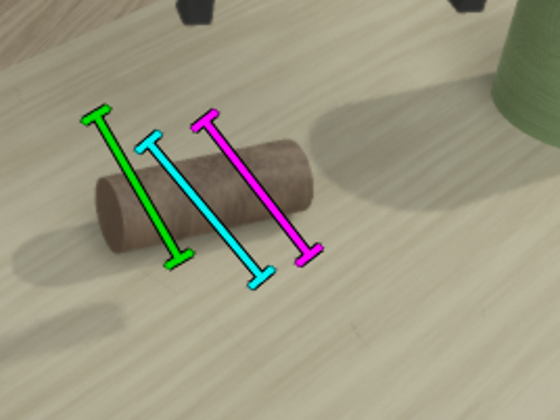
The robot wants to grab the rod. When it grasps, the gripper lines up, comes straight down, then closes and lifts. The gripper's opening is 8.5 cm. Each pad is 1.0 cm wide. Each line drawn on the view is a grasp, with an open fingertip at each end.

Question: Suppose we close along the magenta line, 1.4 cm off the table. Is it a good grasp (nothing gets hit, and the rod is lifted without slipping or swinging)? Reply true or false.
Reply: true
